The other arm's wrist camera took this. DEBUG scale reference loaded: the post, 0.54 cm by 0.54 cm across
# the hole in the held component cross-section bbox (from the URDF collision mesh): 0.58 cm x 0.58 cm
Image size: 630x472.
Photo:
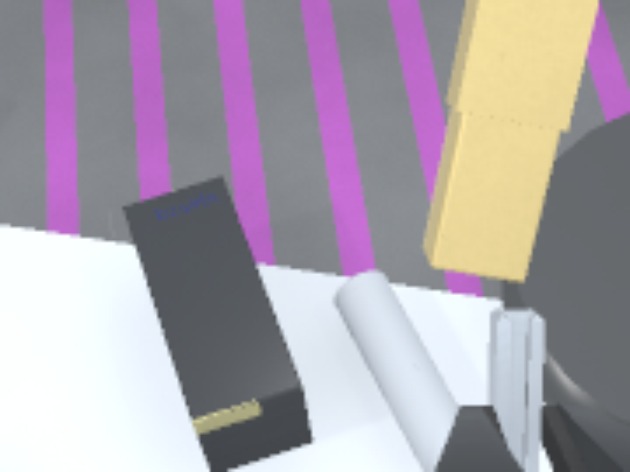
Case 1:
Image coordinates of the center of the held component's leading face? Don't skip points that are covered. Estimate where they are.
(471, 264)
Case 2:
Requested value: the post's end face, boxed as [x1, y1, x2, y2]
[498, 306, 536, 314]
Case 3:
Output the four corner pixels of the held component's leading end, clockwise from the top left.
(421, 246), (510, 261), (525, 284), (429, 268)
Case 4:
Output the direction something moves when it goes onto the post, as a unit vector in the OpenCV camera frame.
[0.02, 0.95, 0.31]
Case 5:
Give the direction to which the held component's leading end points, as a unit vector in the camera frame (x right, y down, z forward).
[-0.17, 0.91, 0.37]
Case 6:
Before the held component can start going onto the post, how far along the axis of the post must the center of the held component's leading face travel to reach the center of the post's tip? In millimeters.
4.7 mm
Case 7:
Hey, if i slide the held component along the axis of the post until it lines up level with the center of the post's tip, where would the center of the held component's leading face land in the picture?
(470, 305)
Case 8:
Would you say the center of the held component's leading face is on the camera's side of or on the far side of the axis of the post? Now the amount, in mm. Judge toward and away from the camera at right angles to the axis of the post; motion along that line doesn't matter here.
2.8 mm to the far side
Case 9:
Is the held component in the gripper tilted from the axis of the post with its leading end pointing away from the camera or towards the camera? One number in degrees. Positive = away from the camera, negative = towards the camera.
2.1
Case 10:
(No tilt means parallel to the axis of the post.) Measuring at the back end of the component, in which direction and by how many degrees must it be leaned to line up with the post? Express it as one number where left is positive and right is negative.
+11.3°
